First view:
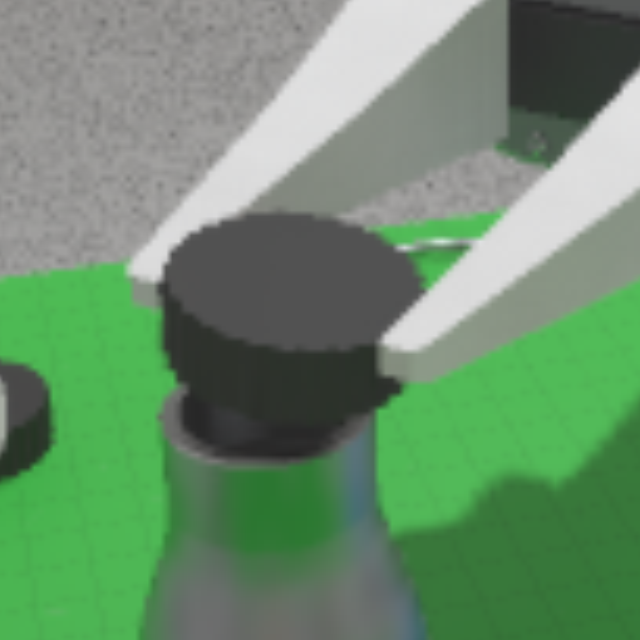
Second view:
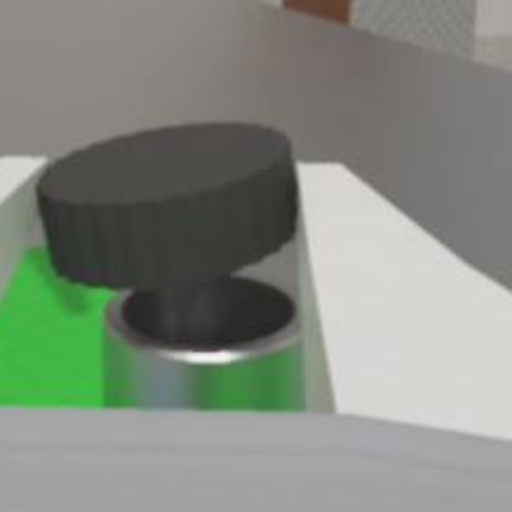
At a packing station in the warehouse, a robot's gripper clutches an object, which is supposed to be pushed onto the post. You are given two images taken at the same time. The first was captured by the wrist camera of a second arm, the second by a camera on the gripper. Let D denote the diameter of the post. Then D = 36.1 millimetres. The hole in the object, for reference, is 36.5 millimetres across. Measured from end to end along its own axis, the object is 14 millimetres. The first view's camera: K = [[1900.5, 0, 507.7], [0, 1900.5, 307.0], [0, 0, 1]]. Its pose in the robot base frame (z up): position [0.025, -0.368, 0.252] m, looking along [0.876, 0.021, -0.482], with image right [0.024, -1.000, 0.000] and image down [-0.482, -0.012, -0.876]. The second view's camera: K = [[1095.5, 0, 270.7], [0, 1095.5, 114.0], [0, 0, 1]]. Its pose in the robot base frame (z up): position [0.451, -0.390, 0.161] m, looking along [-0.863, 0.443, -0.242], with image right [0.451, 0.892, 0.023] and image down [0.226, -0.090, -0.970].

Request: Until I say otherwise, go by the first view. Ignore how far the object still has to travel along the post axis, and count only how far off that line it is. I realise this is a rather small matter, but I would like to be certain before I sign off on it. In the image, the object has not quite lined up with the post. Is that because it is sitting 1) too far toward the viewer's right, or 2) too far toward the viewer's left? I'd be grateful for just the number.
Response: 1
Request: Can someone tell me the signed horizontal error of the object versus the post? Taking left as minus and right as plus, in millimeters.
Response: +4 mm
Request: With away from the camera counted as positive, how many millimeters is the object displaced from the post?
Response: -3 mm
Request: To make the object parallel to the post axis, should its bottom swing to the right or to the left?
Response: right
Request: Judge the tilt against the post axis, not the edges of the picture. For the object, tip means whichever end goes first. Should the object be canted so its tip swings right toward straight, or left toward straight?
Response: Right
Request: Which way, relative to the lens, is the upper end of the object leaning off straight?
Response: Toward the lens
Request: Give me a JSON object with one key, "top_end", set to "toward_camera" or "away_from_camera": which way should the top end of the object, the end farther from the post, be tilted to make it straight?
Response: {"top_end": "away_from_camera"}
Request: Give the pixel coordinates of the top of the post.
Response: (266, 405)
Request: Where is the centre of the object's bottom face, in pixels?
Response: (289, 348)
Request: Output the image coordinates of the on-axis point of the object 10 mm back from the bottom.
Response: (295, 297)
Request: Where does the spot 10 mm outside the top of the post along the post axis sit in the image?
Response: (263, 353)
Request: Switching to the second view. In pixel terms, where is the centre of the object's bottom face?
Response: (176, 237)
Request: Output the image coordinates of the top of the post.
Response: (208, 307)
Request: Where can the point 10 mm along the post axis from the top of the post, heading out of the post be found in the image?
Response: (209, 251)
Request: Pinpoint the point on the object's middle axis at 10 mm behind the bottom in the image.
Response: (167, 180)
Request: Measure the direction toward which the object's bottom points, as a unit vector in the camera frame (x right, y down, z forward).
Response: [0.13, 0.96, 0.25]
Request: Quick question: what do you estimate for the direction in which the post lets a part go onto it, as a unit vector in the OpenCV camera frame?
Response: [-0.02, 0.97, 0.24]
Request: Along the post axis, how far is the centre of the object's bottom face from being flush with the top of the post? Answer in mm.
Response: 12 mm
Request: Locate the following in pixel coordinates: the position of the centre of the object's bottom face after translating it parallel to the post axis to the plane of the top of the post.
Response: (176, 306)
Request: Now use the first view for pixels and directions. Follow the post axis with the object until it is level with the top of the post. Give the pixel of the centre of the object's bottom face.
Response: (294, 413)
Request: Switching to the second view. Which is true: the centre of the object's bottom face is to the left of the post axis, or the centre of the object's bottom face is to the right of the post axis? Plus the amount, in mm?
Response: 5 mm left
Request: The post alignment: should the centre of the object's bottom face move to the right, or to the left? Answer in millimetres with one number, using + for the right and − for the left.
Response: 5
